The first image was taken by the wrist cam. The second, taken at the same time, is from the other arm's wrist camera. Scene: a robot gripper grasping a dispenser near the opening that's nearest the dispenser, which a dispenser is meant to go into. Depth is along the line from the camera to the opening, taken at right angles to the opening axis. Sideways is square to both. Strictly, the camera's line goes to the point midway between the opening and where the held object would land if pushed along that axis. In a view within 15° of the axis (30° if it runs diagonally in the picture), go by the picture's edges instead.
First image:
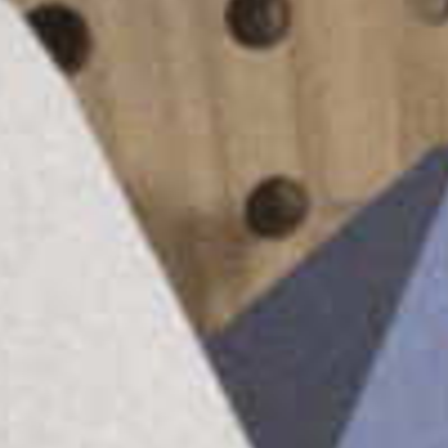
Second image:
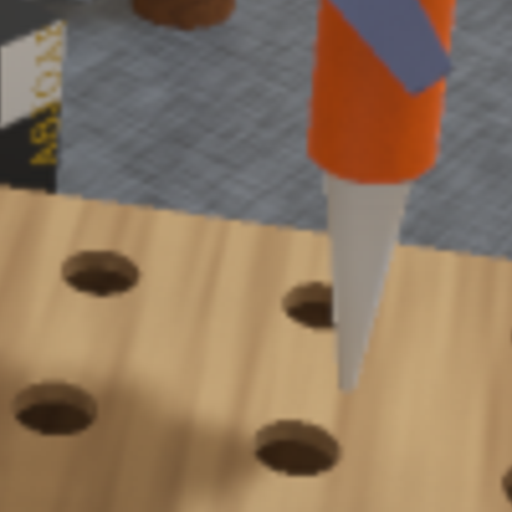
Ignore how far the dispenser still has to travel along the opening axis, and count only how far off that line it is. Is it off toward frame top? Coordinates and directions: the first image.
Yes

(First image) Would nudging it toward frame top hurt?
Yes

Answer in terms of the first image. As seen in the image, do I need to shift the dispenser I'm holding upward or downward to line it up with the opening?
downward

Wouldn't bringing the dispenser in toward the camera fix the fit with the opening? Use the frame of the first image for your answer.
Yes

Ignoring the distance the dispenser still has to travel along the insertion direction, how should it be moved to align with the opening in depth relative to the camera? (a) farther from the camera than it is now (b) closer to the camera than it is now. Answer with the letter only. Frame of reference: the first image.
b
